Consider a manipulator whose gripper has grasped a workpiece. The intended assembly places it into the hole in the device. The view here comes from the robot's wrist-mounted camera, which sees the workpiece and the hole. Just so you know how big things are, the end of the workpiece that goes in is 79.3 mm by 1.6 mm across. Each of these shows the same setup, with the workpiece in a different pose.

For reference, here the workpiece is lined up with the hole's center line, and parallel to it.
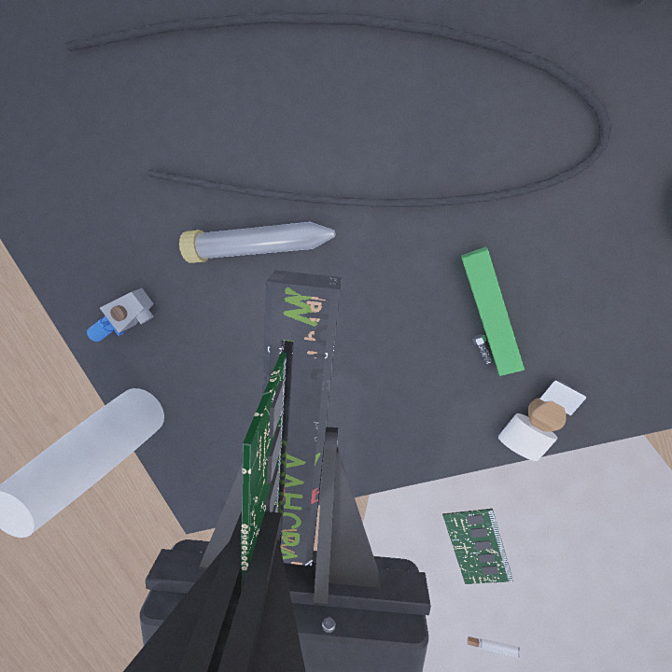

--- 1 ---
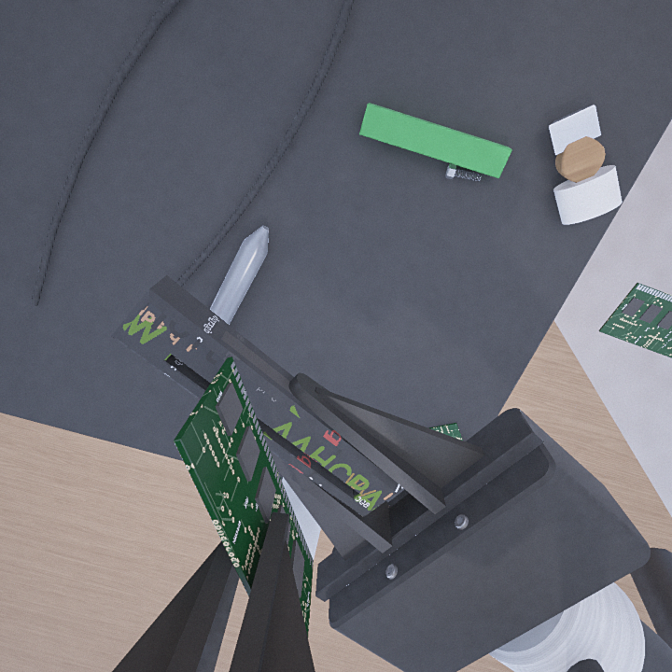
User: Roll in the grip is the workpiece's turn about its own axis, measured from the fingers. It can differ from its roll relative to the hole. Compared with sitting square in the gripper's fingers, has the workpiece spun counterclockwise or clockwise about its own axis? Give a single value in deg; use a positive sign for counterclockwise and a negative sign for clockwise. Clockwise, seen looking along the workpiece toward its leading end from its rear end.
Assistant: +21.7
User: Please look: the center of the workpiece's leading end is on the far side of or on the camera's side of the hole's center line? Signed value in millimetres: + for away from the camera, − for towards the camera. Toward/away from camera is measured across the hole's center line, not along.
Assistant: +5.4
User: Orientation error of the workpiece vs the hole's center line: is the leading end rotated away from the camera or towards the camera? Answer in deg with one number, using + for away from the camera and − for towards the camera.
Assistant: +5.0
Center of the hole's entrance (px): (269, 433)

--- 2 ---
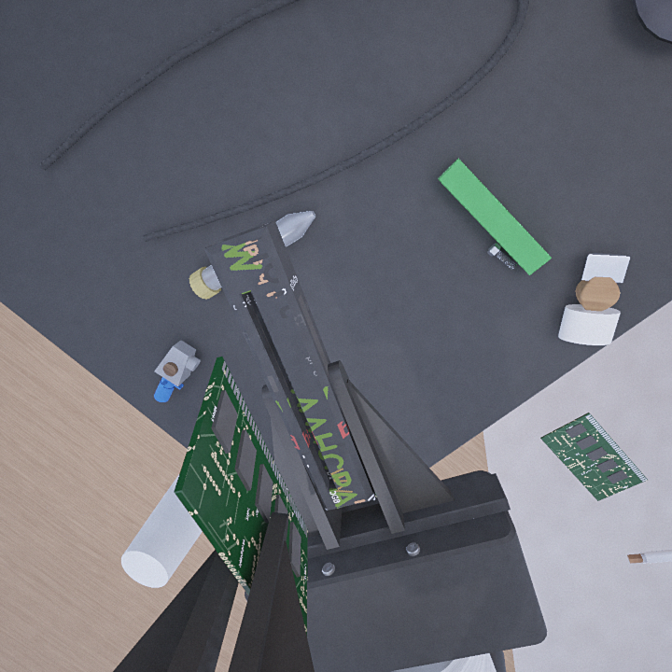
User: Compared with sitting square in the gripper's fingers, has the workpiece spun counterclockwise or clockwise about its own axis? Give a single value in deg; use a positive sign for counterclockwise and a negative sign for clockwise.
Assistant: +19.1
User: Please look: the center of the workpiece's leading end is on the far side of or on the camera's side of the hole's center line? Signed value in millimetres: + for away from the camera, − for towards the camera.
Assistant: +9.9
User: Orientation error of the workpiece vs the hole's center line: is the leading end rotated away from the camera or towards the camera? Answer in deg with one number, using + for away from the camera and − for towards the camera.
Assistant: -8.2
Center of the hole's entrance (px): (293, 401)

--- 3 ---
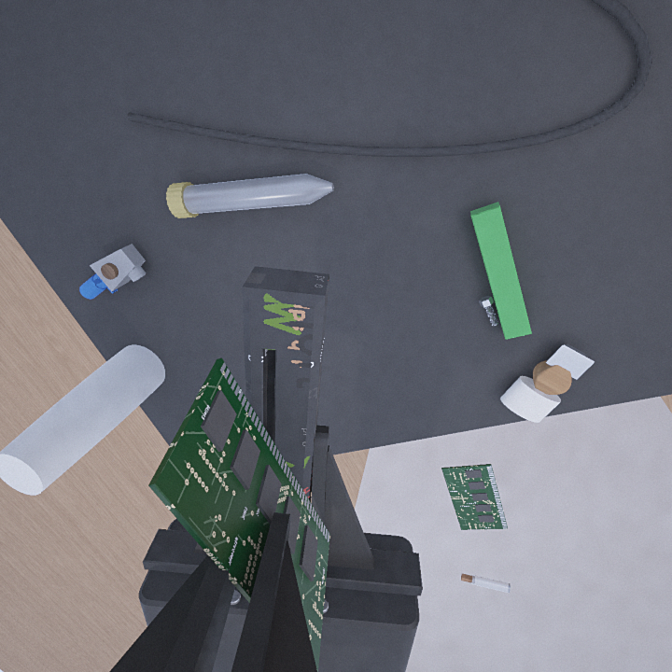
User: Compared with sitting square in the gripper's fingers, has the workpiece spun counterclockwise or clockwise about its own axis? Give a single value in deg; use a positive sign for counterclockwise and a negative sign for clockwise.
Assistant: +26.1
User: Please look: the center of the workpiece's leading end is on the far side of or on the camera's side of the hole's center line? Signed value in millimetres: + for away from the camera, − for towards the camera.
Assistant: -1.7
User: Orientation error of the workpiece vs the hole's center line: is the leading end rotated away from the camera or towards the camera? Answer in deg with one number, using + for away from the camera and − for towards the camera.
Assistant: 0.0
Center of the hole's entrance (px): (268, 457)

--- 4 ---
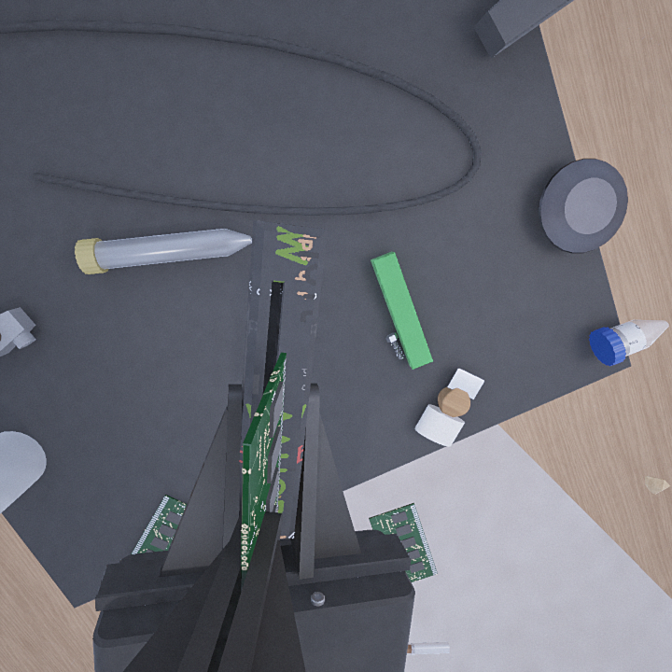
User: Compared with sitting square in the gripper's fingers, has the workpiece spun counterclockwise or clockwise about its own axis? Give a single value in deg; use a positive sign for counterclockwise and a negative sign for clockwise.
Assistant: 0.0
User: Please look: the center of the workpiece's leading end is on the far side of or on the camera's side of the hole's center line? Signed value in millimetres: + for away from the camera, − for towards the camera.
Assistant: +17.1
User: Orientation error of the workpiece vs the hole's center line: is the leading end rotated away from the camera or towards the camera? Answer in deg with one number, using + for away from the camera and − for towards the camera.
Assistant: -4.0
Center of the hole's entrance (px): (267, 409)
